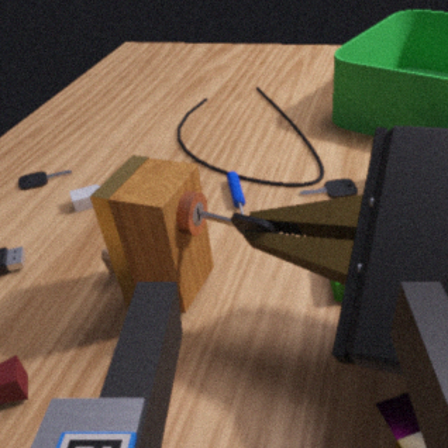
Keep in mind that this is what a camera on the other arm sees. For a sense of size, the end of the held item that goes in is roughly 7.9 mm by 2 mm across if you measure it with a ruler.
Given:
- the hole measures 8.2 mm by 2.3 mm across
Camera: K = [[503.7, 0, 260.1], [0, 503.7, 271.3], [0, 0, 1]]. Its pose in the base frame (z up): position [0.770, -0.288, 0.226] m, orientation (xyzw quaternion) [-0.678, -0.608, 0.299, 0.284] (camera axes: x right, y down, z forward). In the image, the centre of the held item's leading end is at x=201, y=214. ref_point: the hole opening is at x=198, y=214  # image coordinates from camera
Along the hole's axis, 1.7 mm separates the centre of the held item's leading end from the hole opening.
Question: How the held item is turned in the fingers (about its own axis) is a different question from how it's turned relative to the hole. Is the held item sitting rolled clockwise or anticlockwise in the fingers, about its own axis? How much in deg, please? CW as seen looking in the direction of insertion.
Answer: Unclear from this view: probably between 15° clockwise and 31° anticlockwise. I'd look again from closer, or from another side.

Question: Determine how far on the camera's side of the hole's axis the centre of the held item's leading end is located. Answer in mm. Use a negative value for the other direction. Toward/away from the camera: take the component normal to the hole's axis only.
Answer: 0.1

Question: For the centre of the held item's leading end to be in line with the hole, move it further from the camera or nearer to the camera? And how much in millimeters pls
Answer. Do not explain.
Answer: 0.1 mm further

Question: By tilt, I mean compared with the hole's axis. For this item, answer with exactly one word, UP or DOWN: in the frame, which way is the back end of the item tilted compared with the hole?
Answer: DOWN

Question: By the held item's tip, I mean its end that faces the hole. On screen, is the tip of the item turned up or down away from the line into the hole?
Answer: up

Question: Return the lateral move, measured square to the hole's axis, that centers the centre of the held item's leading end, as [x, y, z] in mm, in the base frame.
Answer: [-0.1, 0.0, 0.0]

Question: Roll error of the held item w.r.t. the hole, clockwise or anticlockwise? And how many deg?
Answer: Hard to tell from this view: somewhere between 3° anticlockwise and 49° anticlockwise. I'd look again from closer, or from another side.

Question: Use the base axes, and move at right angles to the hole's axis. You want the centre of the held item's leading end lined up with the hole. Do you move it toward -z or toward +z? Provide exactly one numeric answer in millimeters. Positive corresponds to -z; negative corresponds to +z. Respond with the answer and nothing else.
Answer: 0.0

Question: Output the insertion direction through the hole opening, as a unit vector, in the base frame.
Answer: [-0.40, -0.92, 0.00]

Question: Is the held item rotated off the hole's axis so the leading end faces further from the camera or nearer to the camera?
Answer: Further

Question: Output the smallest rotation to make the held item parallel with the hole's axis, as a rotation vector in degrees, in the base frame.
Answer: [0, 0, 8]
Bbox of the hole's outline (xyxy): [196, 207, 200, 221]
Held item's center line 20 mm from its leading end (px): x=232, y=223
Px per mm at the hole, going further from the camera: 0.7
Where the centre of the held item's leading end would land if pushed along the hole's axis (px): x=198, y=214
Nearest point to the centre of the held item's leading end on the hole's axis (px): x=201, y=214
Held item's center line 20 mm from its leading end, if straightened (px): x=234, y=219
